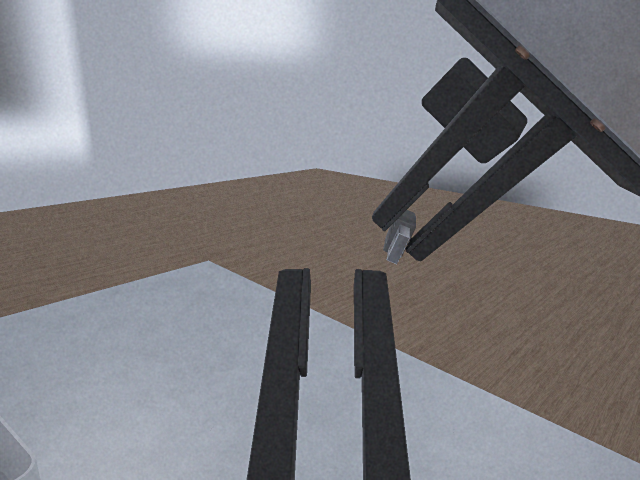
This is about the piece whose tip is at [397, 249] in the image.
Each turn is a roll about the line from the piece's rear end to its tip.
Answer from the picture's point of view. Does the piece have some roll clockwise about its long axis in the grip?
no
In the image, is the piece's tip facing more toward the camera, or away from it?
toward
